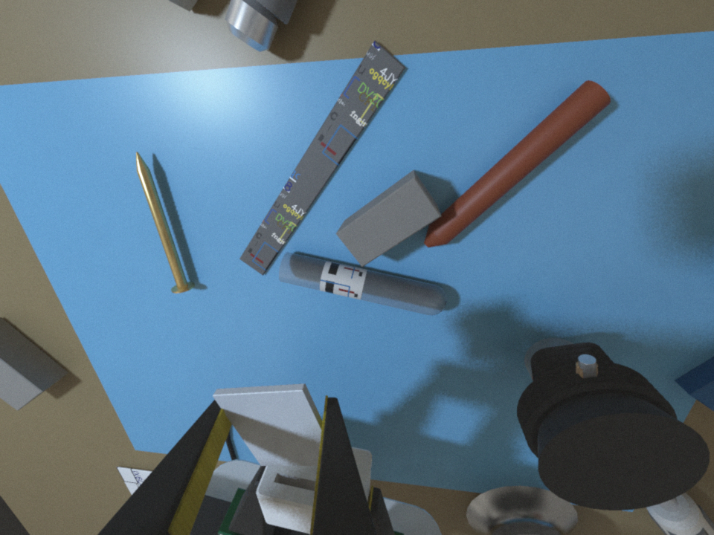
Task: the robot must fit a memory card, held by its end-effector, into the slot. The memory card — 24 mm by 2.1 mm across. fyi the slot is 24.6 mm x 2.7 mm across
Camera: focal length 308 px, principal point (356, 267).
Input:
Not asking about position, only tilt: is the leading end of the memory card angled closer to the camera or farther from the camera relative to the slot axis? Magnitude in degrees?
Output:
6° closer
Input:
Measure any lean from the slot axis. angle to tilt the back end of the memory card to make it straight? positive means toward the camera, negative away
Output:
+6°
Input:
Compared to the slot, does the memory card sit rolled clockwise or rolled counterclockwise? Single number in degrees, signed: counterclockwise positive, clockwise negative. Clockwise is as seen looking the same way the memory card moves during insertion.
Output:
4
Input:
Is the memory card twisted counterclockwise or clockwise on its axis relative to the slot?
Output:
counterclockwise
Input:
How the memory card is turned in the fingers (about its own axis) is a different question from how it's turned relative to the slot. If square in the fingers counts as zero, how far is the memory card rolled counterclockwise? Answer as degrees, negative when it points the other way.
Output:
-7
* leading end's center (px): (299, 462)
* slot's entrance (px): (312, 485)
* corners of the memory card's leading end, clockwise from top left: (263, 458), (339, 458), (338, 466), (261, 466)
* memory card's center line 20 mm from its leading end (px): (275, 420)
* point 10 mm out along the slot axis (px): (310, 469)
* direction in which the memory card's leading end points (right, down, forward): [0.23, 0.85, 0.47]
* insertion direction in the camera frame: [-0.01, 0.85, 0.52]
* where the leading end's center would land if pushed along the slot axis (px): (303, 485)
